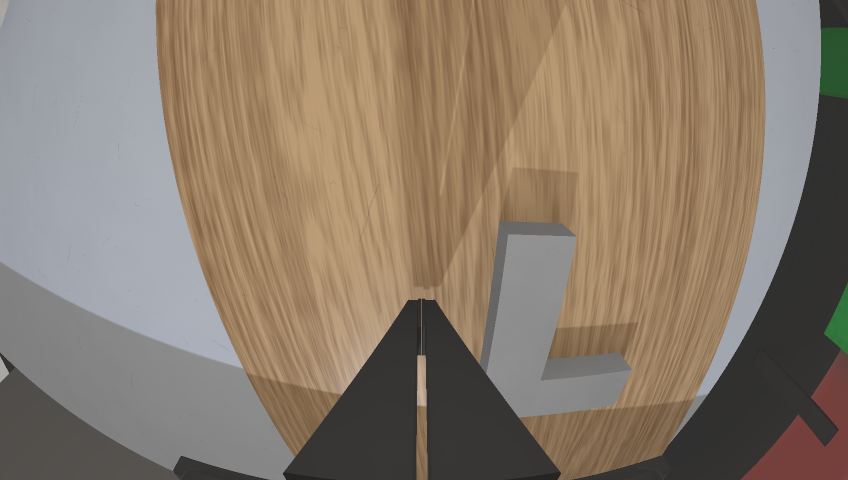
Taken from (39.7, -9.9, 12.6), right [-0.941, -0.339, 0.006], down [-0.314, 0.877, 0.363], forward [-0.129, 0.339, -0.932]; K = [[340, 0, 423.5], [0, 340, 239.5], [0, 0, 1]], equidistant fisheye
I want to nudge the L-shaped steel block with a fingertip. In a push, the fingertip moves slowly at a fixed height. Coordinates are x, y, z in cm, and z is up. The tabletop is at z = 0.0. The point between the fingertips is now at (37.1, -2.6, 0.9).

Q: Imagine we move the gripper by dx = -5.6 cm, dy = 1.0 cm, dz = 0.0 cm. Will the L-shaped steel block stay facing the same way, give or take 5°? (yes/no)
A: yes
